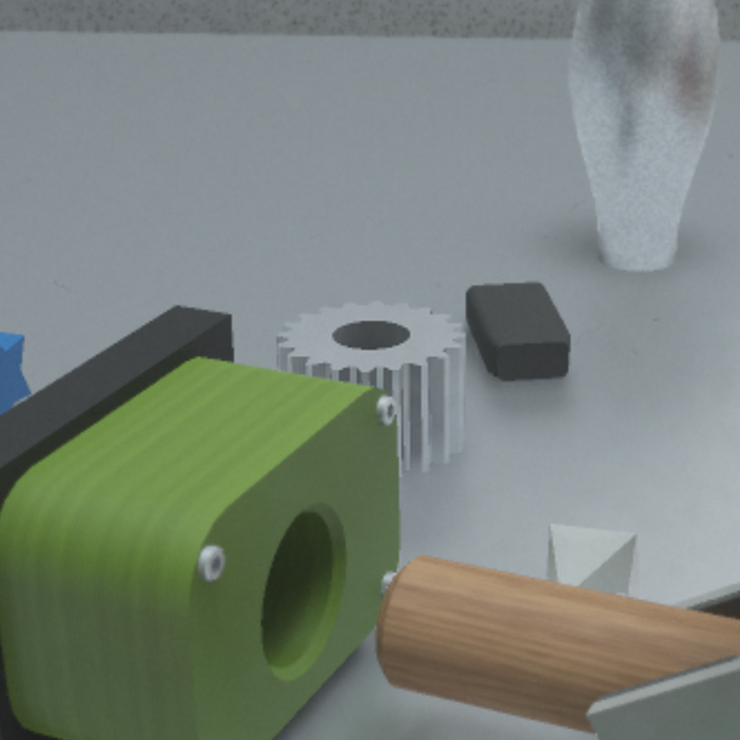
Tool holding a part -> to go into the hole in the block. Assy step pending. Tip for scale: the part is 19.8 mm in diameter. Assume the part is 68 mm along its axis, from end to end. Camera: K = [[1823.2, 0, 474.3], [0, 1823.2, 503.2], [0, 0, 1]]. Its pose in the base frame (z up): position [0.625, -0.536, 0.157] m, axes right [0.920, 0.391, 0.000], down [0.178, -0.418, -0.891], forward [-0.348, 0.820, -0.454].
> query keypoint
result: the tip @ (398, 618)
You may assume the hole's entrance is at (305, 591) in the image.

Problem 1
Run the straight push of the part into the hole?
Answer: Yes. It's lined up and straight, so slide it straight in.
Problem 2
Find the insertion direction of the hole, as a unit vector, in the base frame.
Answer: [-1.00, 0.00, 0.00]
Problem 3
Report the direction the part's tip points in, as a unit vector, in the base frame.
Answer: [-1.00, 0.00, 0.00]
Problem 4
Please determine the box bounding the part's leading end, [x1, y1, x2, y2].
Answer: [375, 566, 421, 671]
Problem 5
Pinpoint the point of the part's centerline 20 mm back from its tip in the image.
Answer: (526, 646)
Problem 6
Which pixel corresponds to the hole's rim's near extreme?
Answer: (271, 584)
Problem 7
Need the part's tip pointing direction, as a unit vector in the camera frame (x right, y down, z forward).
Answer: [-0.92, -0.18, 0.35]
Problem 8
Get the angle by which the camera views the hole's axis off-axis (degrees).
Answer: 65
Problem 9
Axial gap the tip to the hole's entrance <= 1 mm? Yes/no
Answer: no
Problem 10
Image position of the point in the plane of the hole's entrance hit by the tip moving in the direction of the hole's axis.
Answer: (305, 598)
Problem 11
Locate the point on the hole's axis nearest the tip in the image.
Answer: (398, 612)
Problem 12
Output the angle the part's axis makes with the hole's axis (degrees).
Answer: 0
